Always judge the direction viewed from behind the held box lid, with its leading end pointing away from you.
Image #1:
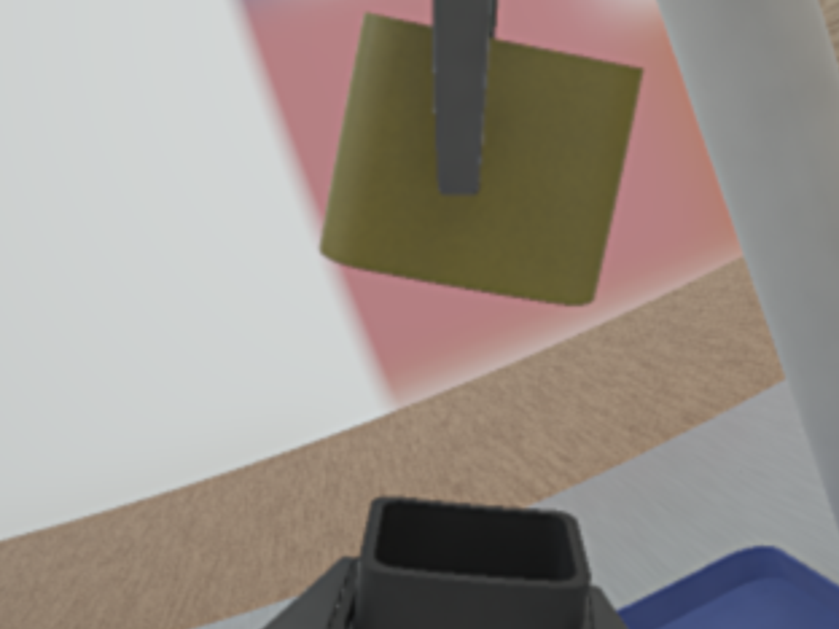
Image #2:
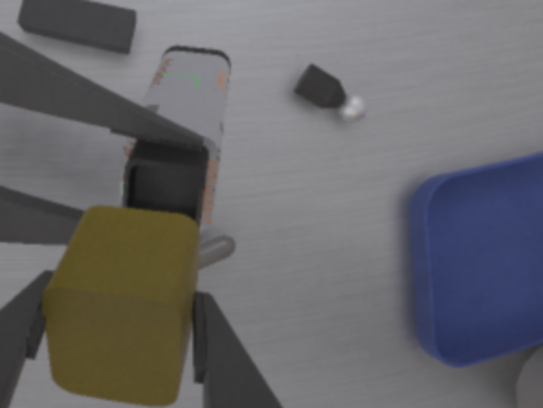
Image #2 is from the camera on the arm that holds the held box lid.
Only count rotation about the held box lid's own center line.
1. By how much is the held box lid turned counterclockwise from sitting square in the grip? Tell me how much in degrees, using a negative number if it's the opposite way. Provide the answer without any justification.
7
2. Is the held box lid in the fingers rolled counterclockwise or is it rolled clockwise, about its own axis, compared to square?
counterclockwise
